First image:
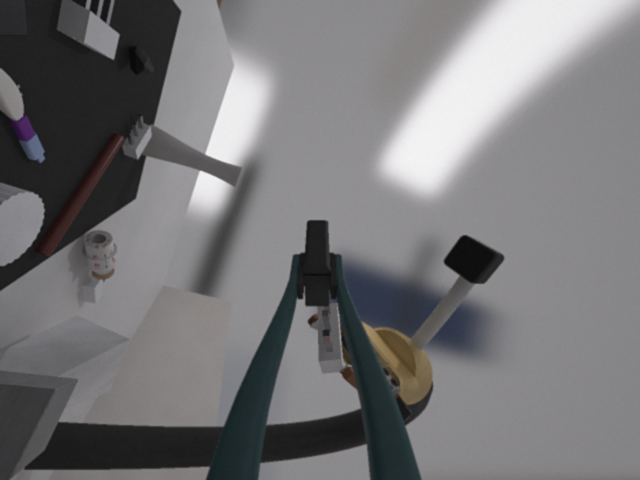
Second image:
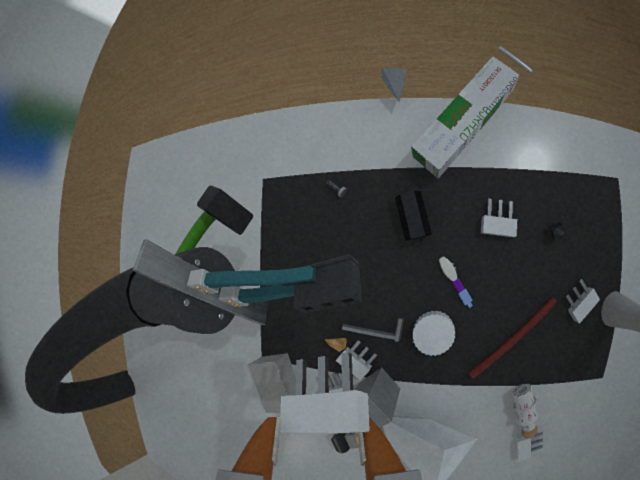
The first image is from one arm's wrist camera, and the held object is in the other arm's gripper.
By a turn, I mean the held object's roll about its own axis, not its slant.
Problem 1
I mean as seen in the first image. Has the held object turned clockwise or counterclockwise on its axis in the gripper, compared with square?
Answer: Clockwise
